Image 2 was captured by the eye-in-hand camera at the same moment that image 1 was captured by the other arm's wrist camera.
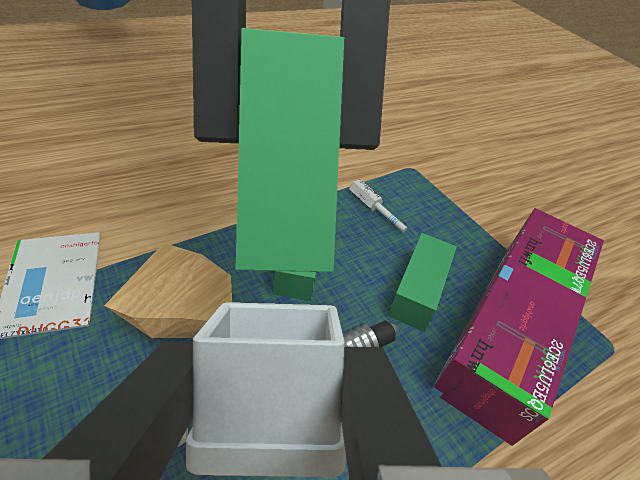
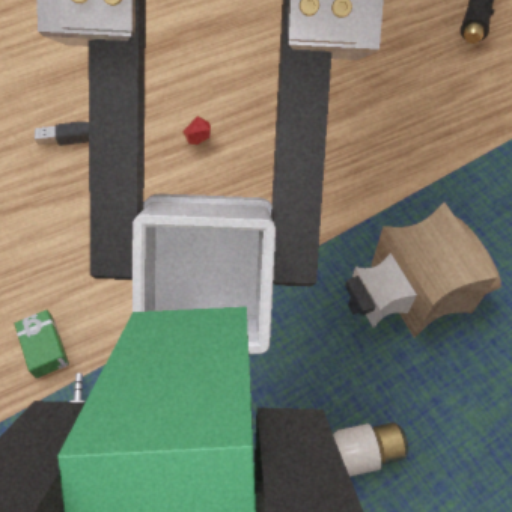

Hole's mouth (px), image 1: (274, 319)
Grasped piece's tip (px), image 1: (283, 263)
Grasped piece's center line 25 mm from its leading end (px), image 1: (286, 184)
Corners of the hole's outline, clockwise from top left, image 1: (230, 304), (326, 307), (331, 339), (206, 336)
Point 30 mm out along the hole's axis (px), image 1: (277, 213)
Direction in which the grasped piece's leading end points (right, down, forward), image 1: [-0.04, 1.00, 0.09]
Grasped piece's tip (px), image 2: (193, 362)
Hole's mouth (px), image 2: (202, 286)
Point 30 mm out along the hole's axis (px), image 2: (196, 323)
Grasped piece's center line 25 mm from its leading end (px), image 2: (185, 409)
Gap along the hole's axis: 13.5 mm
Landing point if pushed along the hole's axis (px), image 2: (196, 343)
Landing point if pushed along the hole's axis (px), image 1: (282, 305)
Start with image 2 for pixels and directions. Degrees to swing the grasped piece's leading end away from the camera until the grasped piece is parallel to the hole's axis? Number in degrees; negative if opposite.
1
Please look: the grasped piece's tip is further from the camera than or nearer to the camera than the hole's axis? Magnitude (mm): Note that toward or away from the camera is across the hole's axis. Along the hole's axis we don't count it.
15.8 mm further
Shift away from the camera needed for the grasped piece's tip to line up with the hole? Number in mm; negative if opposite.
-15.8
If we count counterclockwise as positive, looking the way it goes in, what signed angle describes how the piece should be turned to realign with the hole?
-5°
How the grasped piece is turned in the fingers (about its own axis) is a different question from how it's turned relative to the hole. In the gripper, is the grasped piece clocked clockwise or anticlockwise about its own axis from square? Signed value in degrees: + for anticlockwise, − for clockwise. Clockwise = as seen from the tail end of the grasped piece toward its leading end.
5
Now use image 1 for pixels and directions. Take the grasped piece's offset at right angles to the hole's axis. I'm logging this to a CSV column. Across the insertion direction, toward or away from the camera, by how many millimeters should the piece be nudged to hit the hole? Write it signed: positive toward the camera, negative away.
15.7
